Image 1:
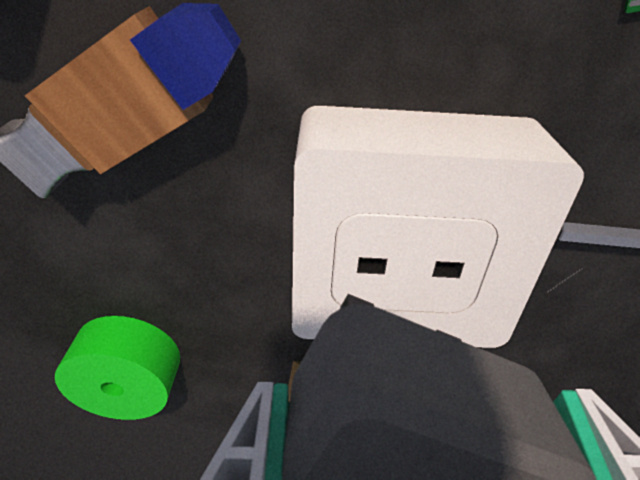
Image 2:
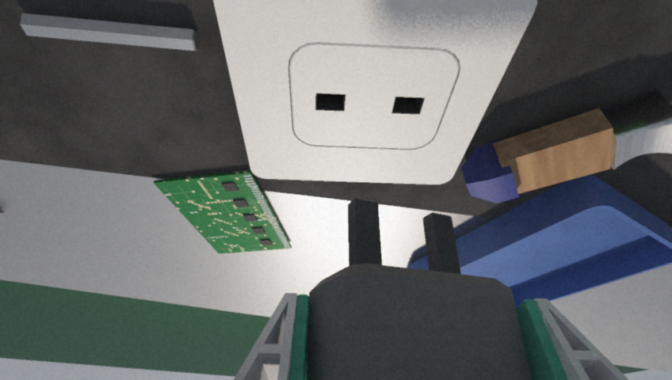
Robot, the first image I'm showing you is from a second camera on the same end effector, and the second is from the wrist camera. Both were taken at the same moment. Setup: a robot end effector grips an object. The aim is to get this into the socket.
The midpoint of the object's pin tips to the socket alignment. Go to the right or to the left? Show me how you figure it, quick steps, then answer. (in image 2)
Leading end at (401, 209), socket at (369, 104)
Gap along the axis ≈ 29.7 mm
Pushed straight in, it lands at (390, 128)
Its miss has a component of 18.7 px to the right
Scale that way ≈ 3.46 px/mm
Offset = 18.7 / 3.46 = 5.4 mm
Final answer: left
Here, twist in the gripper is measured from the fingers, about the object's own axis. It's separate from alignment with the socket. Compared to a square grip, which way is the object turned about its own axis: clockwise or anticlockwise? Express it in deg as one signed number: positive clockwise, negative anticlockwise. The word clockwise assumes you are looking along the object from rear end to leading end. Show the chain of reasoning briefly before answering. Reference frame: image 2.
Across its leading end, its midline runs from (350, 199) to (446, 217)
Square in the fingers, that would run from (345, 208) to (457, 209)
So it's rolled about 23° clockwise
Final answer: +23
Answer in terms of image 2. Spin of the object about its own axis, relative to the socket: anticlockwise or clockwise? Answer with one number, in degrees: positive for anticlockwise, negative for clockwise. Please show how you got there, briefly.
Across its leading end, its midline runs from (350, 199) to (446, 217)
Matched to the socket, that would run from (345, 208) to (456, 209)
So it's rolled about 21° clockwise
Final answer: -21
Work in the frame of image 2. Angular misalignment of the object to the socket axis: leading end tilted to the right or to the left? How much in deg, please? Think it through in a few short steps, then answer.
Leading end at (401, 209)
30 mm back along its center line: (413, 338)
If it were straight, that would be at (417, 333)
The difference has a component of 3.6 px to the left
At about 4.94 px/mm, that's 3.6 / 4.94 = 0.7 mm
Its rear end leans asin(0.7 / 30) = 1° that way, so its leading end points to the right
Final answer: 1 degree right
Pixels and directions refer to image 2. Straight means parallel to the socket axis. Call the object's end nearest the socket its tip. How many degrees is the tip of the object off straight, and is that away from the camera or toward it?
11°, toward the camera
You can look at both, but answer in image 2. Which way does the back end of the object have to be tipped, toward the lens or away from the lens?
Toward the lens
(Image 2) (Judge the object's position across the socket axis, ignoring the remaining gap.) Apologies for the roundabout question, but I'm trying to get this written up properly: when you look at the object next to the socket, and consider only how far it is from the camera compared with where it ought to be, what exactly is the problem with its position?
It's too far from the camera
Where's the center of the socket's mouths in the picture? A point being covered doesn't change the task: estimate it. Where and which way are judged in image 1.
(410, 267)
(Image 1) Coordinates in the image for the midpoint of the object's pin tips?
(401, 322)
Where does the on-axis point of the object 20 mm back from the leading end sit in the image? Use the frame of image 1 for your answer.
(415, 387)
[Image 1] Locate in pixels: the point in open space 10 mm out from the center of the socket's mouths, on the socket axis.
(415, 291)
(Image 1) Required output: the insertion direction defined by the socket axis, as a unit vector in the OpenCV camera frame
[0.02, -0.61, 0.79]
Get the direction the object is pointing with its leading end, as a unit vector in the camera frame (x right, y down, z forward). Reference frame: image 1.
[0.03, -0.46, 0.89]
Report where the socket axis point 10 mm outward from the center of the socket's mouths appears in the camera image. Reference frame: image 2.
(371, 128)
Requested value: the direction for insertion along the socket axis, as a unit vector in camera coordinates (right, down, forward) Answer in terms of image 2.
[0.00, -0.79, 0.61]
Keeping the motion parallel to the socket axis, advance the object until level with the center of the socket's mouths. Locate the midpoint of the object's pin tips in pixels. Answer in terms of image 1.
(388, 242)
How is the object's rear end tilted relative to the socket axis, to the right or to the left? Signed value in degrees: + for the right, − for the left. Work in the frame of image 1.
+2
